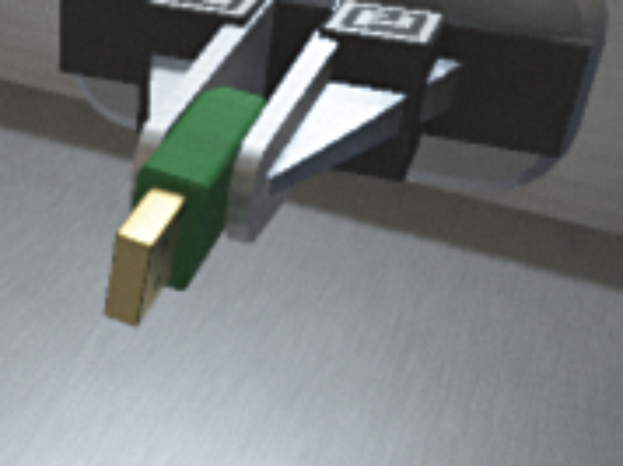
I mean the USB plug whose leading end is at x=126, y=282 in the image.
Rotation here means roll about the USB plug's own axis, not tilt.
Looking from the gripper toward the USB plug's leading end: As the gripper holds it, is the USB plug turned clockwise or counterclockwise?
counterclockwise
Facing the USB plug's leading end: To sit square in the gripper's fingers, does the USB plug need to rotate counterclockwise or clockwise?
counterclockwise
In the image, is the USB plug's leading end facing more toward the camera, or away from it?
toward
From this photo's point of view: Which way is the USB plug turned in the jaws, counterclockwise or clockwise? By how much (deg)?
clockwise, 7°
